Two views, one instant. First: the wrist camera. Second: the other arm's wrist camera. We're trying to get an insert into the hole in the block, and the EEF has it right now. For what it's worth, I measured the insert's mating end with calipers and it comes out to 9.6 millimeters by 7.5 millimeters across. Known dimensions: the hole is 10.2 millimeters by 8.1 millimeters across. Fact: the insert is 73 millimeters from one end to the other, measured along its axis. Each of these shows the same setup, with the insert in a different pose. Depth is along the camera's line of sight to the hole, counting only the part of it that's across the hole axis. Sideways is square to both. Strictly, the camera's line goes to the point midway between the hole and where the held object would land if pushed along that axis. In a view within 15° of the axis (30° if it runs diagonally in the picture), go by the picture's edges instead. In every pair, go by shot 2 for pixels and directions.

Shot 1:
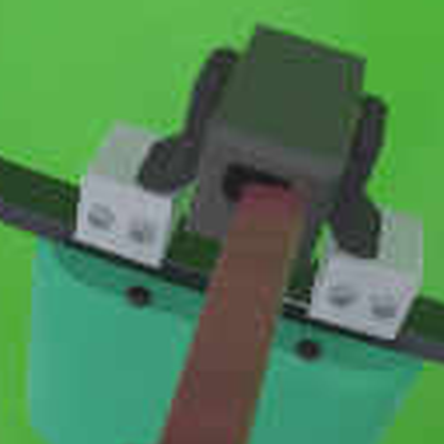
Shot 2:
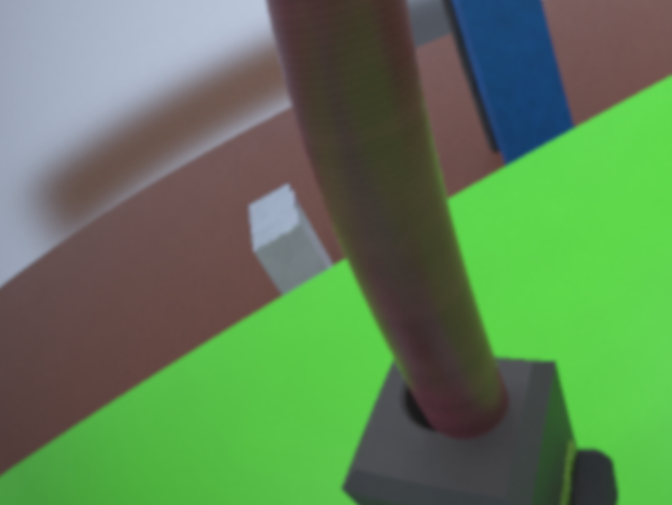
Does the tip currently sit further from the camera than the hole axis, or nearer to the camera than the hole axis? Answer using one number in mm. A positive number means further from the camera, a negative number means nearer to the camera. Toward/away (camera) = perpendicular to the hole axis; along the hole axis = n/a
-2.7
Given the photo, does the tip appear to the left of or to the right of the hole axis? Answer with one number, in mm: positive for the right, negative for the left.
1.7
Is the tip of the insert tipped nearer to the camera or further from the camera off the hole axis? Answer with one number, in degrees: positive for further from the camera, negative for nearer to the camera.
0
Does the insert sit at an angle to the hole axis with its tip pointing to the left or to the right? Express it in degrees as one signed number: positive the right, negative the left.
0
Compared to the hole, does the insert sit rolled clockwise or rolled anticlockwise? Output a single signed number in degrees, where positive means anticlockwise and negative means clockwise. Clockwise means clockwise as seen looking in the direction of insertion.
12
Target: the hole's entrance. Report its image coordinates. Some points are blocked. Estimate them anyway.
(445, 391)

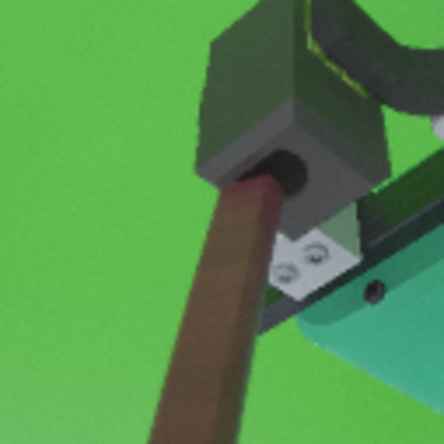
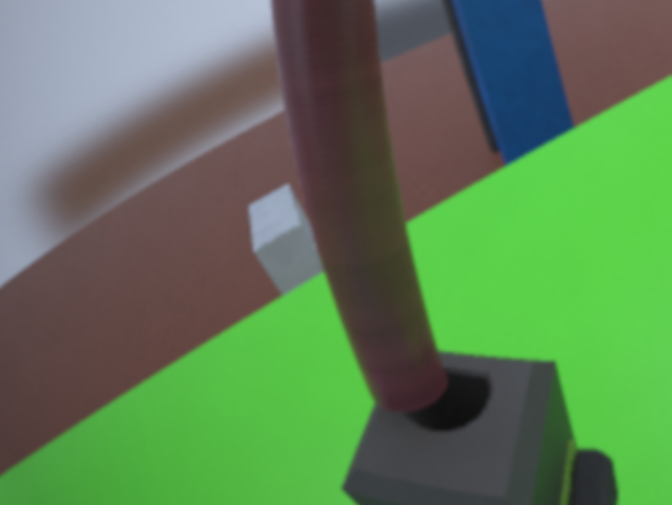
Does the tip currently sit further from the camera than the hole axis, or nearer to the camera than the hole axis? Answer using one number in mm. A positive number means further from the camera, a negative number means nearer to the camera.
2.9
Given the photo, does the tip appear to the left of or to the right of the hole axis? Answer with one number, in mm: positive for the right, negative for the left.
-3.4
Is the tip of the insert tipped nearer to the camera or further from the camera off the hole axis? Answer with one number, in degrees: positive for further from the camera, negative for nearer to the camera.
-8
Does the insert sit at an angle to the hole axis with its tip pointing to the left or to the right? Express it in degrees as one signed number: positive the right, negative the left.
-7
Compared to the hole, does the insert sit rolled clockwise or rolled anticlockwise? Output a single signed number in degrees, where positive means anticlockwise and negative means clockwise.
-21
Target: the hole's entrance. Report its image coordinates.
(445, 391)

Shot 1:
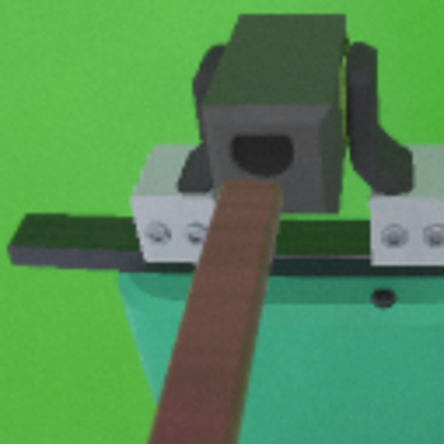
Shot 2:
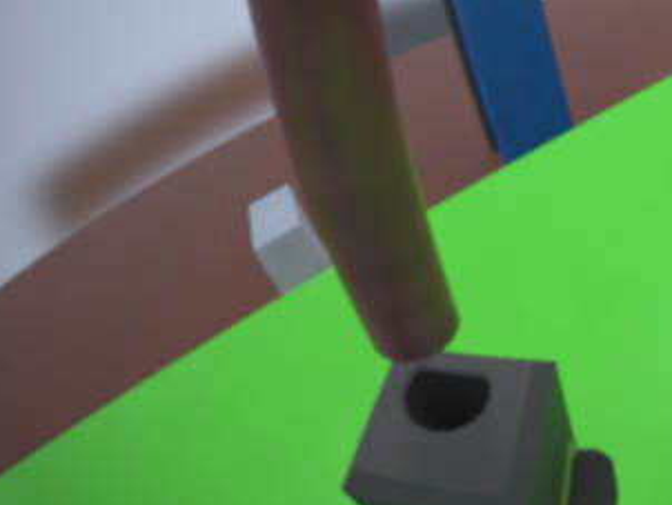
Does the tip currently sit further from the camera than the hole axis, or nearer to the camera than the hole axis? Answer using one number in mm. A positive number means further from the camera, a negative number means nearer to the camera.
0.0
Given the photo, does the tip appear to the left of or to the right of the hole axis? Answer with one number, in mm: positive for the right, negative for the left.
0.0
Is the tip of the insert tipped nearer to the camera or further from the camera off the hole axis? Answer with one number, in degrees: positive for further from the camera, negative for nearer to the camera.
0
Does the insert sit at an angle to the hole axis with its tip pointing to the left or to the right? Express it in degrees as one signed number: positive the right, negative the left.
0
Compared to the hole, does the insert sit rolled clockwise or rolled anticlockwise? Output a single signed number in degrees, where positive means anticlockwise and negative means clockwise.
0
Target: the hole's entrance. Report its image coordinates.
(445, 391)

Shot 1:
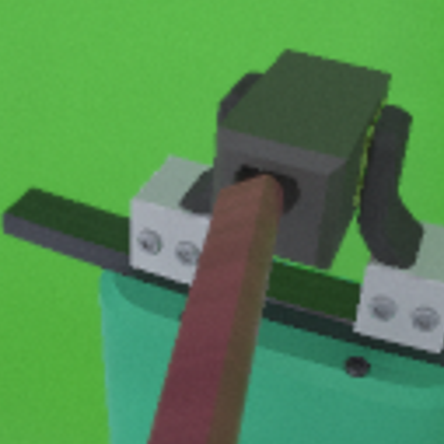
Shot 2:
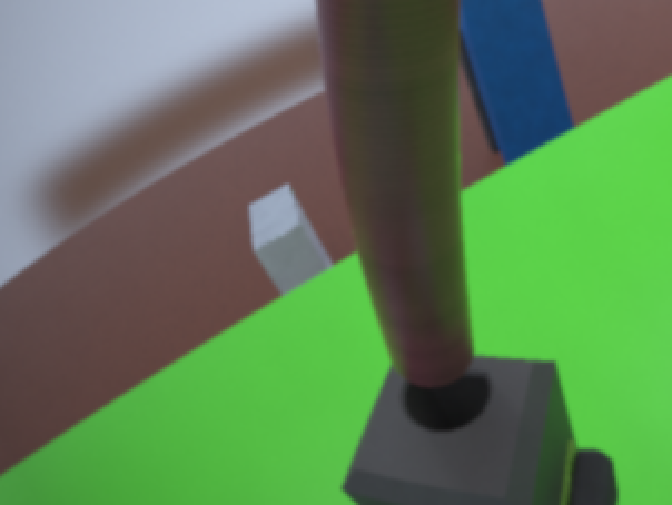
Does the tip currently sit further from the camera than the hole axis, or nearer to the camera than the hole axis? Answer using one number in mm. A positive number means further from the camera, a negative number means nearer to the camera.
1.9
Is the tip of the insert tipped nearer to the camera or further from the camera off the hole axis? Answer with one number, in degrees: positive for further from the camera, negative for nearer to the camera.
10
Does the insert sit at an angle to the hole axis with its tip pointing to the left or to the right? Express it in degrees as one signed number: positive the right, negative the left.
-6
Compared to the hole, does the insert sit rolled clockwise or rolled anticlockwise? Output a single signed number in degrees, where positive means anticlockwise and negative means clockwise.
31
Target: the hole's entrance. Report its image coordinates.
(445, 391)
